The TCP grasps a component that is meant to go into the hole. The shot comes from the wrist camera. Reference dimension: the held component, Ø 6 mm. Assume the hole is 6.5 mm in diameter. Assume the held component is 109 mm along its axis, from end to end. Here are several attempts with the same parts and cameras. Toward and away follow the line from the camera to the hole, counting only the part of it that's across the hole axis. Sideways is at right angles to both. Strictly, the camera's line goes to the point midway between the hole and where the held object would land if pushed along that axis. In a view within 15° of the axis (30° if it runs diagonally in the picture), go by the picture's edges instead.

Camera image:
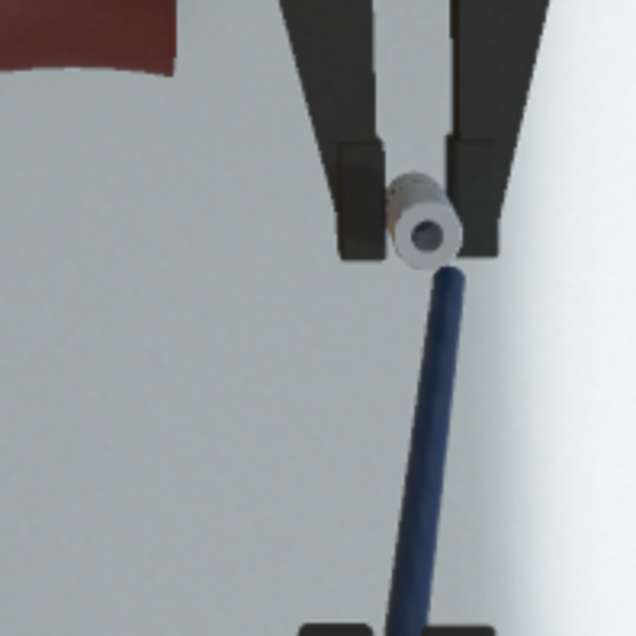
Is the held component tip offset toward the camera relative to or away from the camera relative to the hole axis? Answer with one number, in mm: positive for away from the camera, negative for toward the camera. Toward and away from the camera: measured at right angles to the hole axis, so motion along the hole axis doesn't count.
-1.1

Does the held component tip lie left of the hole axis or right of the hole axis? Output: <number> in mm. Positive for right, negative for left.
0.5

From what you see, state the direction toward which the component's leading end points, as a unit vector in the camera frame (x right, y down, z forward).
[0.06, -0.70, 0.71]

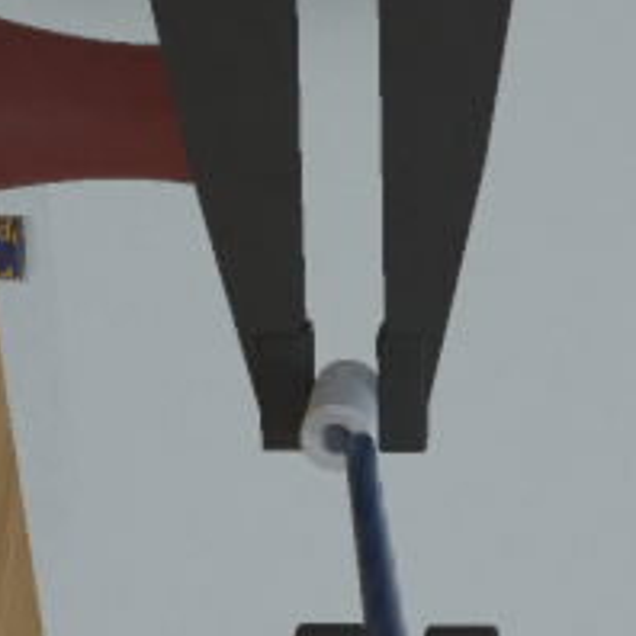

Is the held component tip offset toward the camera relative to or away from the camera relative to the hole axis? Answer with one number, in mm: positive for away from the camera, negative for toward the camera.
-1.8

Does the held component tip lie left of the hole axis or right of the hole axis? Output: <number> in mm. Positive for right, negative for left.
4.6

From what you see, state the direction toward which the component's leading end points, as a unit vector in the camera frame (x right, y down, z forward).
[-0.12, -0.40, 0.91]

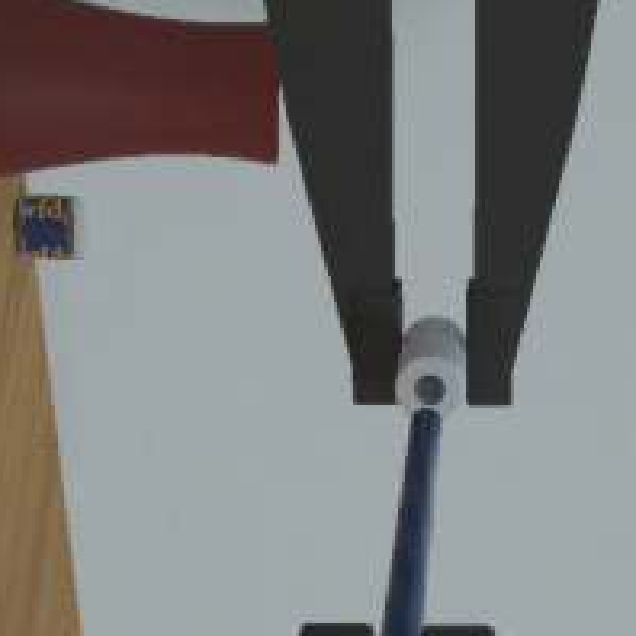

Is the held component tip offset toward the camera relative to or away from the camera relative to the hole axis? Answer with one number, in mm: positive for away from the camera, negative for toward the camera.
0.0

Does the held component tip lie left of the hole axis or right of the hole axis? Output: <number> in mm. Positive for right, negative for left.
0.0

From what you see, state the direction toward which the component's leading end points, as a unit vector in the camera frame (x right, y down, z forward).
[0.01, -0.45, 0.89]

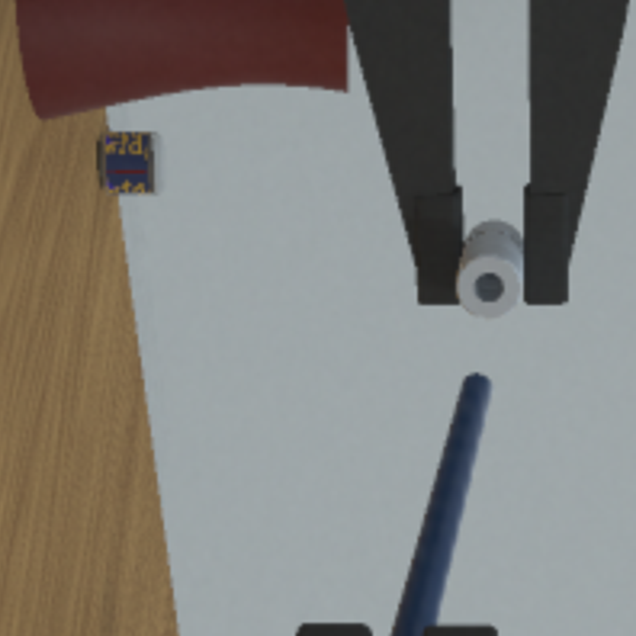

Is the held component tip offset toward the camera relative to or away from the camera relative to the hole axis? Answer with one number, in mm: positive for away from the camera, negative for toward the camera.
4.7

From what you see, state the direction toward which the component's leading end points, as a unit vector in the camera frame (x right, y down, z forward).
[0.11, -0.51, 0.85]
